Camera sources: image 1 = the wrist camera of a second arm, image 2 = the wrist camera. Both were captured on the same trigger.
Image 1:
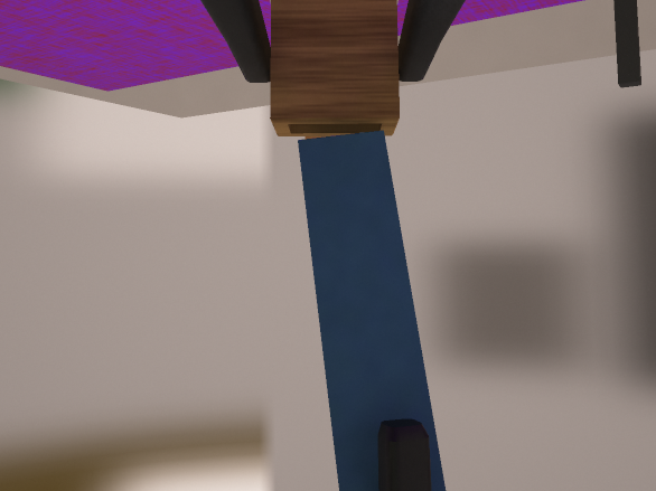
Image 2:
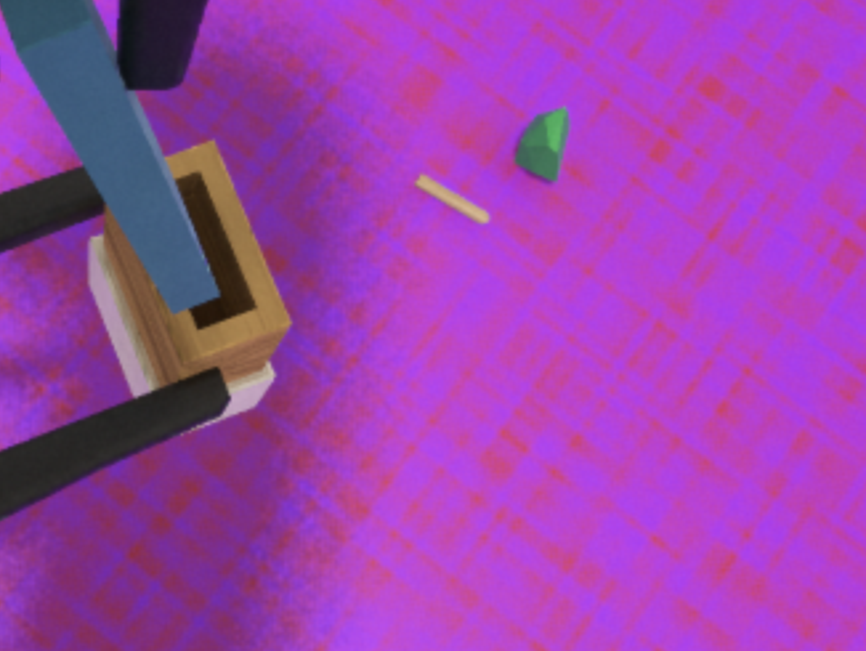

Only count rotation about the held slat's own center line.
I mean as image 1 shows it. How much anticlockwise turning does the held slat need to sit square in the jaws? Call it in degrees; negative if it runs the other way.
-17
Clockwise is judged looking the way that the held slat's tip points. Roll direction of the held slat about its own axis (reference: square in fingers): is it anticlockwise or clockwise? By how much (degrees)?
Anticlockwise, 17°
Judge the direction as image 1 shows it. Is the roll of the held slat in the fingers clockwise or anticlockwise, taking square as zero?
Anticlockwise
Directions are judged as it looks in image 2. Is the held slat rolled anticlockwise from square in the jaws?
Yes
